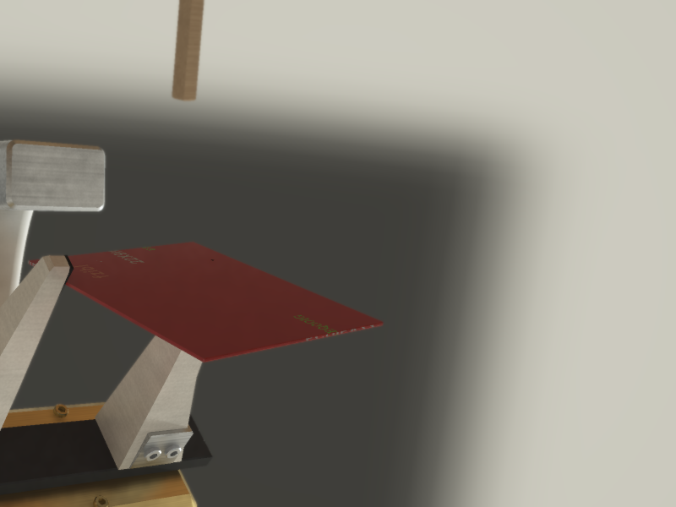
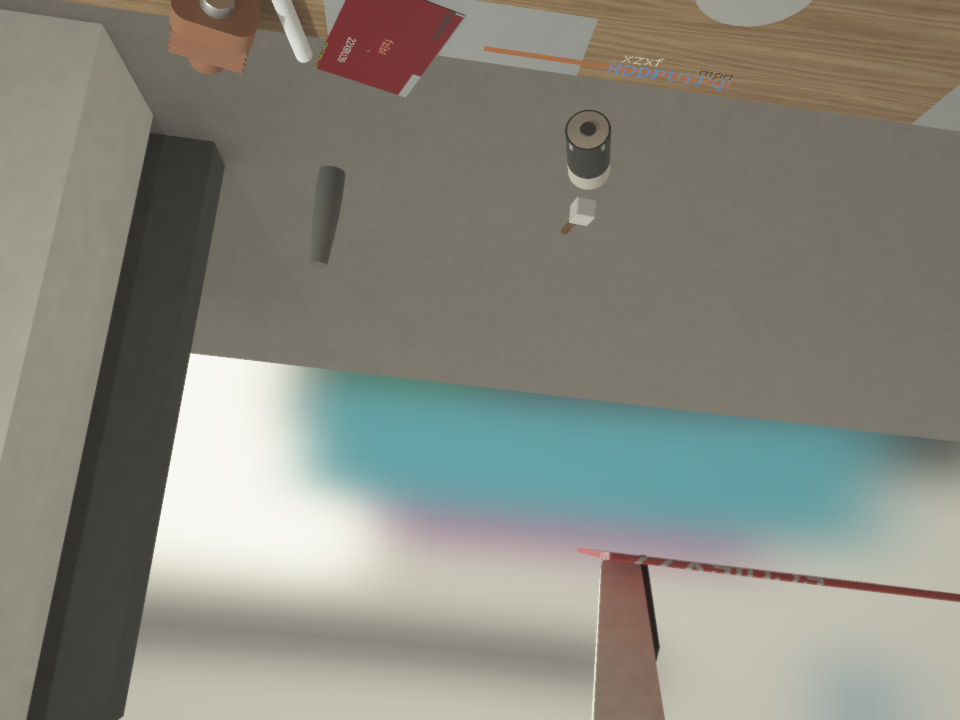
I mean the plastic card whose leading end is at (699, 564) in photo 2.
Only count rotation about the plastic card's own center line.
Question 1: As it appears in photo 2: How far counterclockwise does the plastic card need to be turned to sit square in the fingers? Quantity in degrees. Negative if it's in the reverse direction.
+8.0

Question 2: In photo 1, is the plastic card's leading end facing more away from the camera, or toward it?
toward

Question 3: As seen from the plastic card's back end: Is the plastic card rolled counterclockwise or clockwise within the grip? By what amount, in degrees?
8.0° clockwise

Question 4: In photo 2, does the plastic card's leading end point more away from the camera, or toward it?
away
